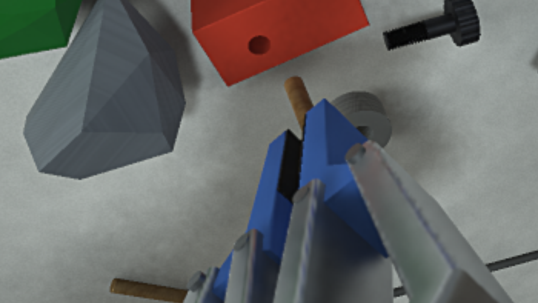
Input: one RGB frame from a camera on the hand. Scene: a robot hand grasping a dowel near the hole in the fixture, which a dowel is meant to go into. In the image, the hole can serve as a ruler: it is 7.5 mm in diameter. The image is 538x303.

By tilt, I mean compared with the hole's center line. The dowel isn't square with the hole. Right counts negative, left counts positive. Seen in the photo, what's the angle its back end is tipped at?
-6°
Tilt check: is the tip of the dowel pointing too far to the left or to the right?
left
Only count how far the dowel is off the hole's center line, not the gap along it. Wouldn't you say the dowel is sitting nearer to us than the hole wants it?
No
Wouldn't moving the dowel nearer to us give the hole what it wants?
Yes
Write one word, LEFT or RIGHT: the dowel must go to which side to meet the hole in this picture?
LEFT
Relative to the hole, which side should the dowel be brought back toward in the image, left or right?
Left
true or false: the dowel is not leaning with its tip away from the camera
true
